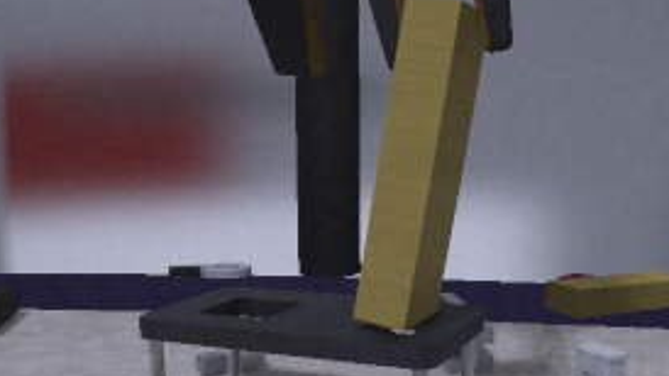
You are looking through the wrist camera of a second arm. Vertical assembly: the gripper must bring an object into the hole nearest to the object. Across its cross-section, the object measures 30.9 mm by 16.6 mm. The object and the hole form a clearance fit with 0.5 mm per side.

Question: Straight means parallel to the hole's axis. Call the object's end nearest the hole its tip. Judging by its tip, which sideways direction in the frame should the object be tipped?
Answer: Right
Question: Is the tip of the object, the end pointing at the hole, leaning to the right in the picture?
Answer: No
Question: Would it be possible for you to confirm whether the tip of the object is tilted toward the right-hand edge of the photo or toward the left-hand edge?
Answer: It is tilted toward the left-hand edge.
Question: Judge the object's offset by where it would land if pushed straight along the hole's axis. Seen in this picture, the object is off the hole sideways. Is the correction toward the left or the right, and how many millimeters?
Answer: Toward the right, 2.0 mm
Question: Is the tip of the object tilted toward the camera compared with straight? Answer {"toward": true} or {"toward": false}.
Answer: {"toward": false}
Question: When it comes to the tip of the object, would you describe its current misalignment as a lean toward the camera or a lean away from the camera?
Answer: Away
